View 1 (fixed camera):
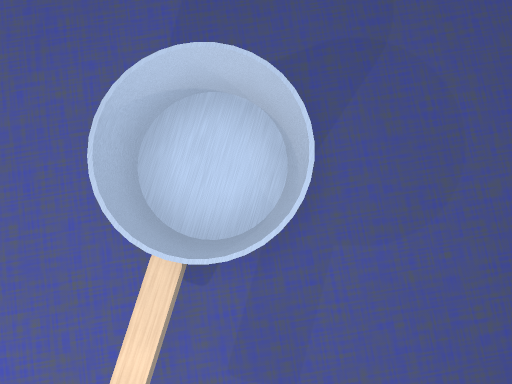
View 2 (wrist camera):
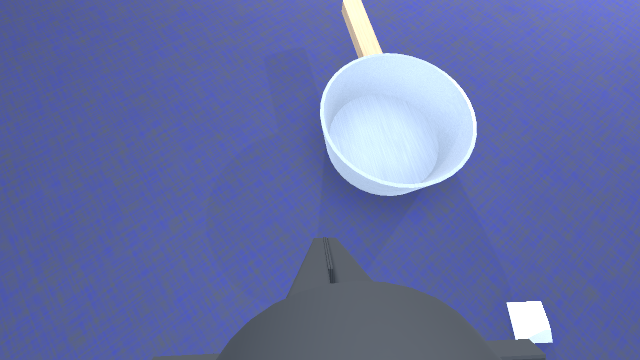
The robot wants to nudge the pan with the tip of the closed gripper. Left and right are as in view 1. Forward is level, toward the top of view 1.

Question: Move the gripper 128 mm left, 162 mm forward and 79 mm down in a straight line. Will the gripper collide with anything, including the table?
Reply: No.
